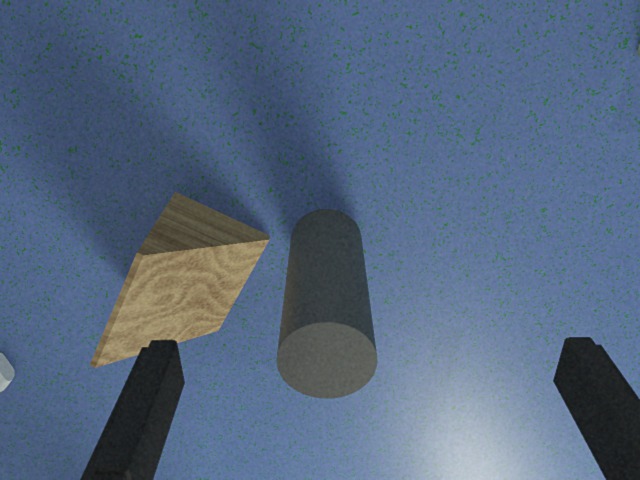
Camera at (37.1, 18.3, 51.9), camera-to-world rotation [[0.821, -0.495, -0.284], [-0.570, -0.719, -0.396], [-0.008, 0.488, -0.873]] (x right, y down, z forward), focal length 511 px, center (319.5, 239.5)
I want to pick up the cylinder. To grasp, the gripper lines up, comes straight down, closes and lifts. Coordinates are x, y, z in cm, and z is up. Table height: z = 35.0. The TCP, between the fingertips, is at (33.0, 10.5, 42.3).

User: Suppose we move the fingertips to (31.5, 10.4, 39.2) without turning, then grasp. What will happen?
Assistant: It's held firmly, and lifts cleanly.

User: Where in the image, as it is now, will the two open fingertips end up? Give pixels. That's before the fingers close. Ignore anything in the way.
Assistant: (172, 315) and (472, 312)

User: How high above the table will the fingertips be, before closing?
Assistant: 4.2 cm
